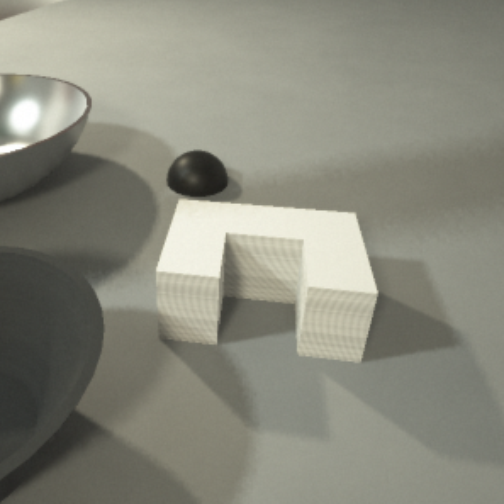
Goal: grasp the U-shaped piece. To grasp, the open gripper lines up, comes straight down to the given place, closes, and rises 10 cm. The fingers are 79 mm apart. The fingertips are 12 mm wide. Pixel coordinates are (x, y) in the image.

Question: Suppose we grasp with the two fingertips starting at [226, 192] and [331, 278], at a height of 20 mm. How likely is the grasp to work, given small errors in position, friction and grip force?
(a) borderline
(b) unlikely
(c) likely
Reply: b
